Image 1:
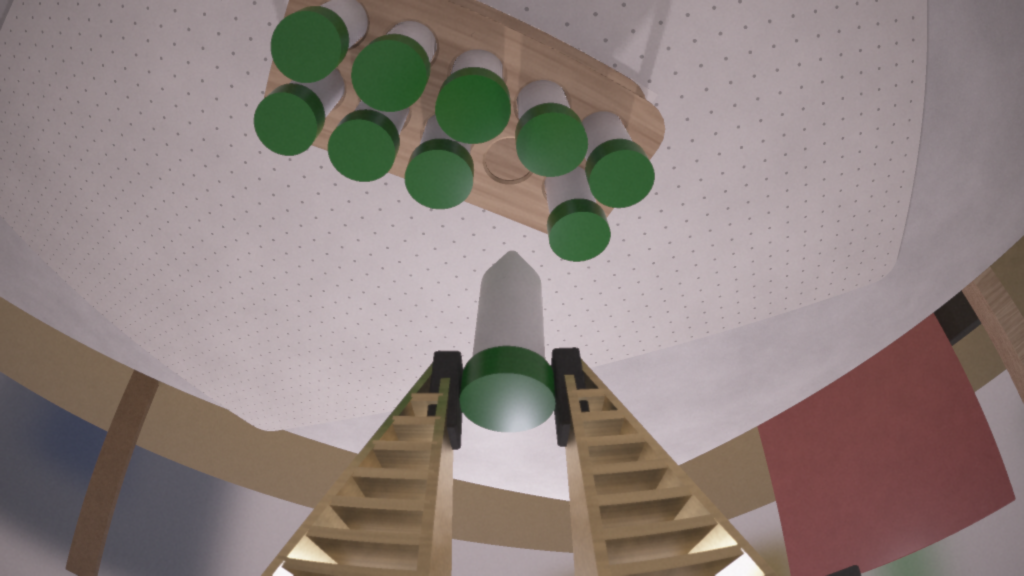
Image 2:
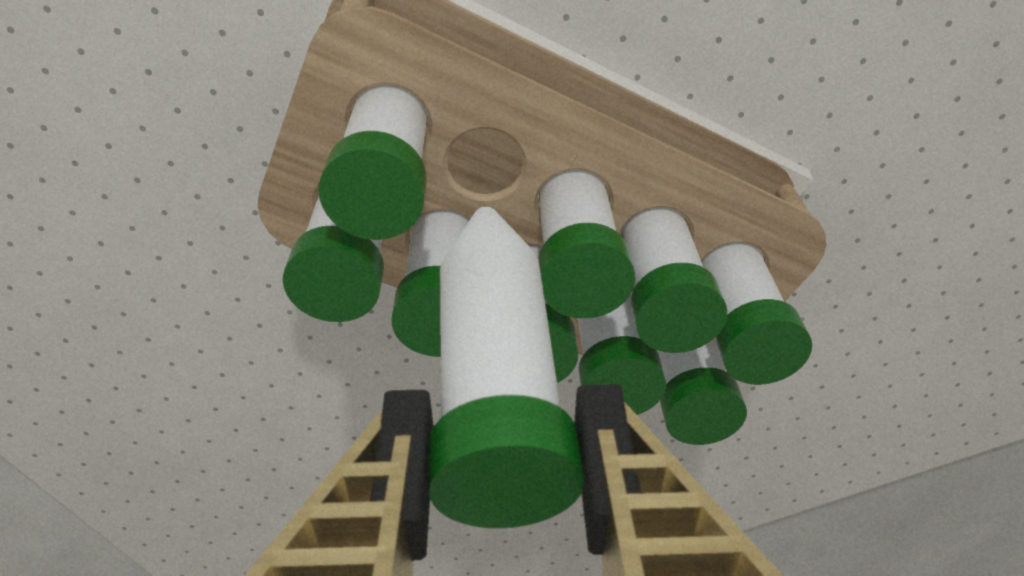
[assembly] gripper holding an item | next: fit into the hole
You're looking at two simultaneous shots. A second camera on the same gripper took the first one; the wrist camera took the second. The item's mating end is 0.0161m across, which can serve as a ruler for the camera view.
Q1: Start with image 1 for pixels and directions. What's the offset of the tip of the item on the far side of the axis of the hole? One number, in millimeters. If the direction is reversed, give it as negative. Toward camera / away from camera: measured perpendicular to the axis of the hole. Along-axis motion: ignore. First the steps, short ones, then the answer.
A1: Image 1: tip at [512, 256], hole at [510, 161]
Image 2: tip at [485, 215], hole at [485, 165]
Let g be the gap along the axis, d the offset away from image 1's camera, and s the offset to the right in image 1
s ≈ -0.9 mm
In image 1 it looks 27.4 mm out along the axis: 0.47 g + 0.88 d + 0.01 s = 27.4
In image 2 it looks 8.8 mm out along the axis: 0.48 g - 0.88 d + 0.06 s = 8.8
Solving: g = 38.2 mm, d = 10.8 mm
=> 10.8
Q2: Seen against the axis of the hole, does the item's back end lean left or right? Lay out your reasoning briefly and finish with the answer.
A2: Tip at [512, 256]
50 mm back along its center line: [507, 388]
If it were straight, that would be at [519, 403]
The difference has a component of 10.3 px left
At about 4.72 px/mm, that's 10.3 / 4.72 = 2.2 mm
Its back end leans asin(2.2 / 50) = 3° that way, so its tip points right
=> left
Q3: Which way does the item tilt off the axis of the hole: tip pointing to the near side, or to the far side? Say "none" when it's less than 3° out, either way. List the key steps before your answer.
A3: If it were straight, the item would be seen about 40° from end-on
It's seen about 33° from end-on
Its back end leans 40 - 33 = 7° to the near side, so its tip points to the far side
=> far side
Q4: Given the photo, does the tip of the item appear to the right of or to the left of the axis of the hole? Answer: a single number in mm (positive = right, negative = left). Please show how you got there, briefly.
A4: Tip at [512, 256], hole at [510, 161]
Gap along the axis ≈ 38.3 mm
Pushed straight in, it lands at [508, 188]
Its miss has a component of 2.5 px left
Scale that way ≈ 2.86 px/mm
Offset = 2.5 / 2.86 = 0.9 mm
=> -0.9
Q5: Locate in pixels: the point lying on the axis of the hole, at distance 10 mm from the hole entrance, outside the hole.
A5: [510, 175]
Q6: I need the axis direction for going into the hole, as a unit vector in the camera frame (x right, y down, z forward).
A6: [-0.03, -0.69, 0.73]
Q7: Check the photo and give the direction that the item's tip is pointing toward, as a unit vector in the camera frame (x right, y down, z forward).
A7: [0.02, -0.60, 0.80]
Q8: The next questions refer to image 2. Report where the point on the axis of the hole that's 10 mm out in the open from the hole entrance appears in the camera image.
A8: [484, 187]
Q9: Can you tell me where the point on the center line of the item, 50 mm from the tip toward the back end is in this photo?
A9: [504, 459]
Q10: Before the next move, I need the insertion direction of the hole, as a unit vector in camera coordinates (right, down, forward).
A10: [-0.03, -0.61, 0.79]
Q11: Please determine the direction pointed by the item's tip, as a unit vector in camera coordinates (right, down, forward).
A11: [-0.07, -0.70, 0.71]
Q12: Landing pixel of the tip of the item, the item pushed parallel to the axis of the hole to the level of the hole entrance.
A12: [485, 120]
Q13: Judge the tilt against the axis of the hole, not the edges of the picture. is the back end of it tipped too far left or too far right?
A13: right
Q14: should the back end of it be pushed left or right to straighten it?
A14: left
